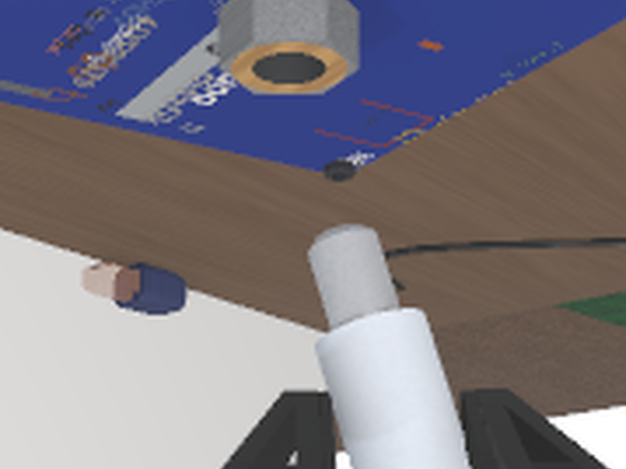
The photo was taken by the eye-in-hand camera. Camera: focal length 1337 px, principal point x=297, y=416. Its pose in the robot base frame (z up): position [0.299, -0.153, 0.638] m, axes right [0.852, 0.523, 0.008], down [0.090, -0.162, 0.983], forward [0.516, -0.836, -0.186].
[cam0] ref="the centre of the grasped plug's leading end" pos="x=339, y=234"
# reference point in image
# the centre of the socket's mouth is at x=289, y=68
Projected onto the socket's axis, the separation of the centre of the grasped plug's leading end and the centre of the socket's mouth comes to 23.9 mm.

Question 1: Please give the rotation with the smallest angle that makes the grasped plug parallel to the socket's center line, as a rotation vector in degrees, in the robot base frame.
[9, -13, 0]

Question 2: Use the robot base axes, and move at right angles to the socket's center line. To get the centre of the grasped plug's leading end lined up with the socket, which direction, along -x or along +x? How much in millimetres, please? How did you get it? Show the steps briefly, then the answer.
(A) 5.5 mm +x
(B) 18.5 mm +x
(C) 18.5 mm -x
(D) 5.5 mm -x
Move right ≈ -6.5 mm, along [0.84, 0.54, 0.00]
Move to the far side ≈ 0.0 mm, along [0.54, -0.84, 0.00]
x: -6.5 × 0.84 + 0.0 × 0.54 = -5.5 mm
Answer: D

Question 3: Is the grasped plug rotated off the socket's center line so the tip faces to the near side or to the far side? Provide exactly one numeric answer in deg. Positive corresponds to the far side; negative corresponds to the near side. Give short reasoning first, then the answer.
If it were straight, the grasped plug would be seen about 72° from end-on
It's seen about 71° from end-on
Its rear end leans 72 - 71 = 1° to the near side, so its tip points to the far side
Answer: +1

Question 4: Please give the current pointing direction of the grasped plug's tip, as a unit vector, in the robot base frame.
[-0.22, -0.16, -0.96]

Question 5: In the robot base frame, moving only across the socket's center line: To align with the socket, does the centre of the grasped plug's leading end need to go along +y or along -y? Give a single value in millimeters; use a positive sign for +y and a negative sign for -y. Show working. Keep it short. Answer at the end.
Move right ≈ -6.5 mm, along [0.84, 0.54, 0.00]
Move to the far side ≈ 0.0 mm, along [0.54, -0.84, 0.00]
y: -6.5 × 0.54 + 0.0 × -0.84 = -3.5 mm
Answer: -3.5

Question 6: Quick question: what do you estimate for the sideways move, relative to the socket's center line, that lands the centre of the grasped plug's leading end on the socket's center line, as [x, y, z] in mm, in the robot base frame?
[-5.5, -3.5, 0.0]

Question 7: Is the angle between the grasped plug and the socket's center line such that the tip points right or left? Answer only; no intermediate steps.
Left
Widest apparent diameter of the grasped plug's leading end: 50 px
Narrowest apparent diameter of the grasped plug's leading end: 16 px
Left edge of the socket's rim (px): x=252, y=69
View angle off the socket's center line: 65°
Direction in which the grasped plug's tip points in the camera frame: [-0.28, -0.94, 0.20]
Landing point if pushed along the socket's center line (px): x=336, y=67
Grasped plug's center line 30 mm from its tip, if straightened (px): x=342, y=455
